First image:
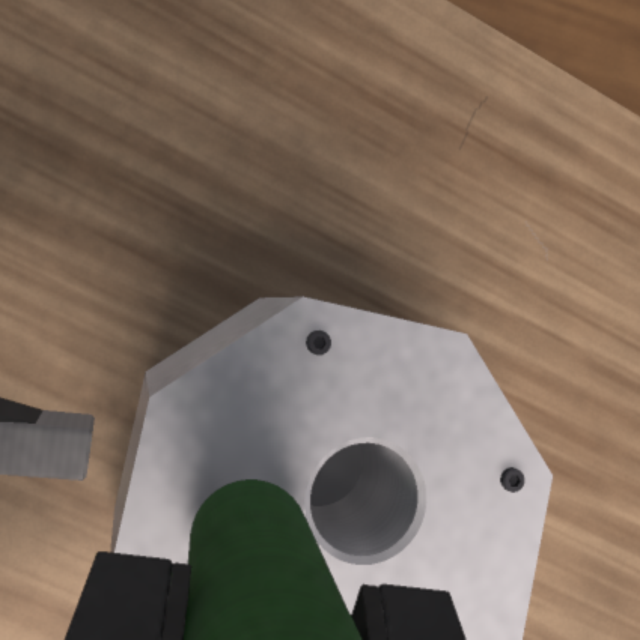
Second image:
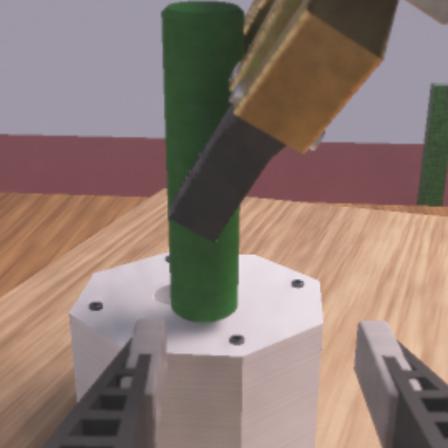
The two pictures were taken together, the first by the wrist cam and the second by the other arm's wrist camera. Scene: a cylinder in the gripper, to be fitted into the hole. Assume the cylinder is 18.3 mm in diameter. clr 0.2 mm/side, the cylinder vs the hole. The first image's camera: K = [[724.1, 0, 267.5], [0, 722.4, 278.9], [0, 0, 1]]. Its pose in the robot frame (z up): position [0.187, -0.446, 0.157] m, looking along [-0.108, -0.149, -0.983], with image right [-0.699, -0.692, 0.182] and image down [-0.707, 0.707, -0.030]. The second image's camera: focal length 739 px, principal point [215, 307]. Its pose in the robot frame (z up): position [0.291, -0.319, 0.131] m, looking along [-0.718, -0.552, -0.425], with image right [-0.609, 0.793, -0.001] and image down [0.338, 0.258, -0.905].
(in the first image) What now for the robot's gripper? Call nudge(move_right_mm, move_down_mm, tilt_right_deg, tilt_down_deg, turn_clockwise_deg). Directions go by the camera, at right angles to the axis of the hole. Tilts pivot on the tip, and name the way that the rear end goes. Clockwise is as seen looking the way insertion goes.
nudge(20.2, -3.5, 6, 0, 0)
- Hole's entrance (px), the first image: [366, 501]
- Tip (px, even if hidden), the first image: [249, 537]
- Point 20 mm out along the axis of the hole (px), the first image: [412, 540]
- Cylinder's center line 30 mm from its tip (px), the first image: [264, 621]
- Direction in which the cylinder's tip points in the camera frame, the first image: [-0.08, 0.04, 1.00]
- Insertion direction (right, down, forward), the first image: [-0.18, 0.03, 0.98]
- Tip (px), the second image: [204, 307]
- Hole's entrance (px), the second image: [185, 291]
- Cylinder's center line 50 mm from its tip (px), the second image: [203, 127]
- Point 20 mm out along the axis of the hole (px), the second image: [184, 227]
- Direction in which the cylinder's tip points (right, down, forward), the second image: [0.00, 0.86, 0.52]
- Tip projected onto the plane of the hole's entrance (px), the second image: [204, 320]
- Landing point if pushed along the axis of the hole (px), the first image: [245, 529]
